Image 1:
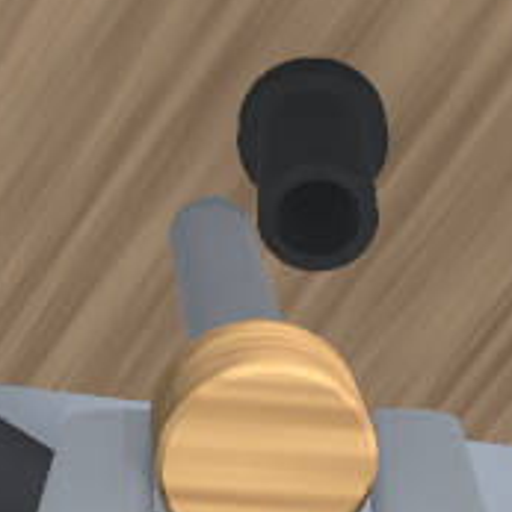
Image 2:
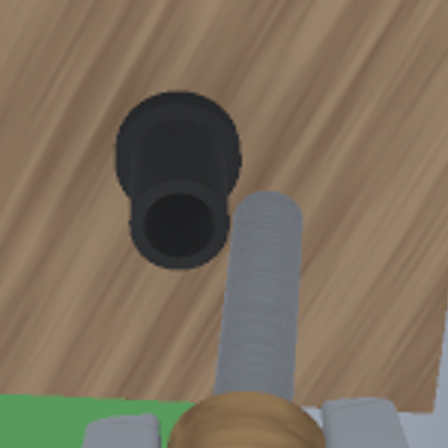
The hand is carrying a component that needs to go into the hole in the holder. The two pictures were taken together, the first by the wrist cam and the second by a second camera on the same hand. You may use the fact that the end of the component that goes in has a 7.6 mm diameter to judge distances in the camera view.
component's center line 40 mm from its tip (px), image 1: (256, 423)
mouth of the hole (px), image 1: (317, 218)
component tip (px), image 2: (268, 220)
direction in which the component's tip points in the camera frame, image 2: [0.07, -0.50, 0.86]
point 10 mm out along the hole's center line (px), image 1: (321, 269)
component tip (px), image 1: (210, 235)
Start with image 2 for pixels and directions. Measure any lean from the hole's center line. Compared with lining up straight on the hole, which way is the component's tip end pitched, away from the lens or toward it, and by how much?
Toward the lens, 7.4°
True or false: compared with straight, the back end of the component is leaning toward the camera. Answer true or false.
false
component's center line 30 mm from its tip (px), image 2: (253, 393)
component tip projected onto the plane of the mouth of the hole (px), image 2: (267, 212)
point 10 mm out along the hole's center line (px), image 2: (180, 267)
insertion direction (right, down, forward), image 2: [-0.03, -0.38, 0.93]
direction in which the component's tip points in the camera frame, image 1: [-0.11, -0.32, 0.94]
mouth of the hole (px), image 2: (179, 225)
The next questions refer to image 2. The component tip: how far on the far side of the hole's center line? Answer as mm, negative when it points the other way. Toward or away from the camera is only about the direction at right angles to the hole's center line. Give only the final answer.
-0.8
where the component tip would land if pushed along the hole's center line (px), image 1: (210, 226)
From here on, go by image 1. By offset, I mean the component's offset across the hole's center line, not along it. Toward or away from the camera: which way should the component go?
Toward the camera
